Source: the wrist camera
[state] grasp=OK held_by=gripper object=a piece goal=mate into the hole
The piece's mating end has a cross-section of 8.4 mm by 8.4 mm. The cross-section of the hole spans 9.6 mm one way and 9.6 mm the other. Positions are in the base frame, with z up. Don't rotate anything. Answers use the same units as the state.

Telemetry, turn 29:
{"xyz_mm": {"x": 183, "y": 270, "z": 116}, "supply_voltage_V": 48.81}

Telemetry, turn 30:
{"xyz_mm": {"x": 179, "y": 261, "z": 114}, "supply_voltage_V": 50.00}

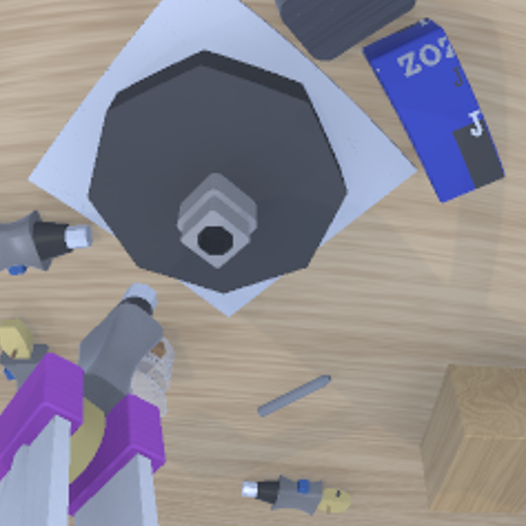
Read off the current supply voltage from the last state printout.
50.00 V
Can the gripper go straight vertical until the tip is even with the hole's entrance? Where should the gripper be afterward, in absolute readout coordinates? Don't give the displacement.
{"x": 179, "y": 261, "z": 91}
